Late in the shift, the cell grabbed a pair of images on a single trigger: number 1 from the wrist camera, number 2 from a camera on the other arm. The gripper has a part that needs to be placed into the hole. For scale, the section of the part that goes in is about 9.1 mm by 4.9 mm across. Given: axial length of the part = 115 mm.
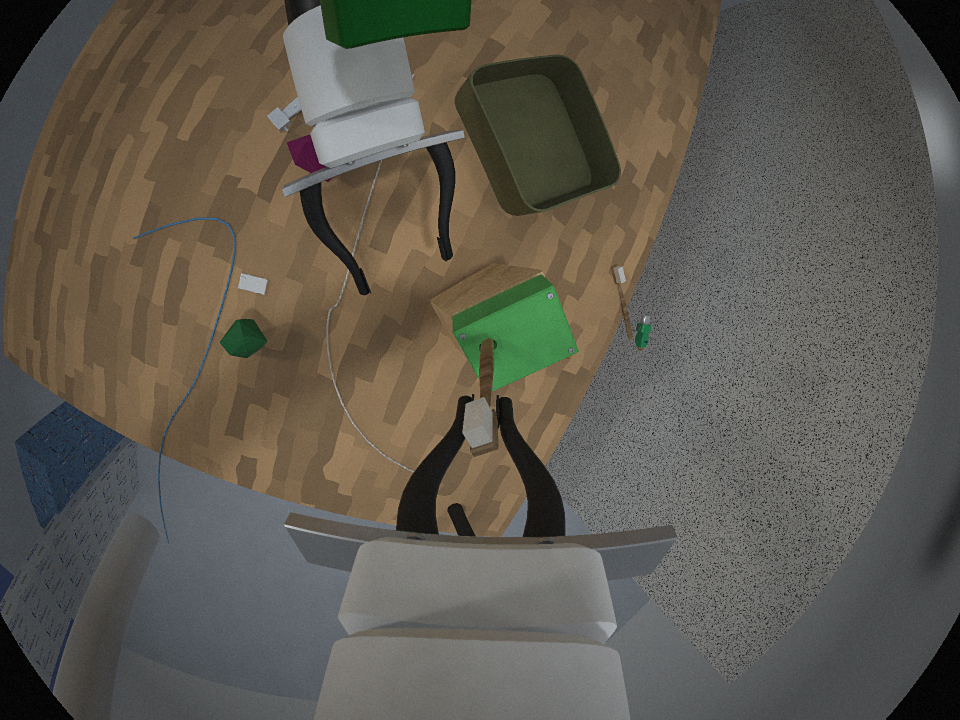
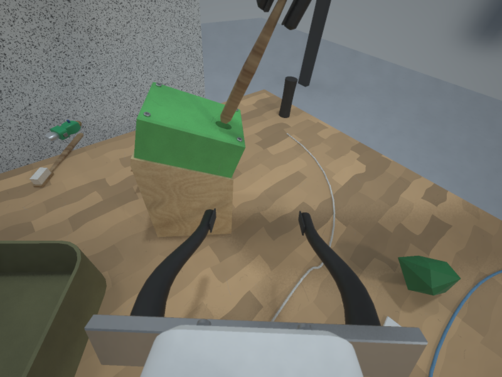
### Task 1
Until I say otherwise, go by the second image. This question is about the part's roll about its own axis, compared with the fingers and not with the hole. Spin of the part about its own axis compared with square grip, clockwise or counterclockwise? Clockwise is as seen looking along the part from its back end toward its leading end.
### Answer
Counterclockwise
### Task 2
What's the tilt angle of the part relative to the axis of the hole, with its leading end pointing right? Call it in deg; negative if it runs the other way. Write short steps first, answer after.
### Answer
Leading end at (223, 121)
50 mm back along its center line: (253, 61)
If it were straight, that would be at (246, 56)
The difference has a component of 7.5 px right
At about 1.59 px/mm, that's 7.5 / 1.59 = 4.7 mm
Its back end leans asin(4.7 / 50) = 5° that way, so its leading end points left
Final answer: -5
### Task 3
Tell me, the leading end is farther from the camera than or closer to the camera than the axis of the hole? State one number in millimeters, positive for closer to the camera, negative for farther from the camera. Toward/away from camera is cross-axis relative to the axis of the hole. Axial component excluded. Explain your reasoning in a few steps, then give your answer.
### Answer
The second image: leading end at (223, 121), hole at (223, 125)
The first image: leading end at (487, 340), hole at (487, 346)
Let g be the gap along the axis, d the offset away from the second image's camera, and s the offset to the right in the second image
s ≈ -0.8 mm
In the second image it looks 2.4 mm out along the axis: 0.86 g + 0.5 d = 2.4
In the first image it looks -4.1 mm out along the axis: 0.42 g + 0.91 d + 0.04 s = -4.1
Solving: g = 7.4 mm, d = -7.9 mm
Final answer: 7.9
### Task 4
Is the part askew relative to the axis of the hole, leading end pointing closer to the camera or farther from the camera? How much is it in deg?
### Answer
Farther, 2 degrees
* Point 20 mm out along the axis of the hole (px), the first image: (490, 358)
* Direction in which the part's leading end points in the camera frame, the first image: [0.03, -0.44, 0.90]
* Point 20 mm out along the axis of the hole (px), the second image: (231, 103)
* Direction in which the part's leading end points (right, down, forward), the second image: [-0.46, 0.61, 0.64]
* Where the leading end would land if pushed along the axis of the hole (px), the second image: (220, 129)
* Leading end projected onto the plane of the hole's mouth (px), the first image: (486, 336)
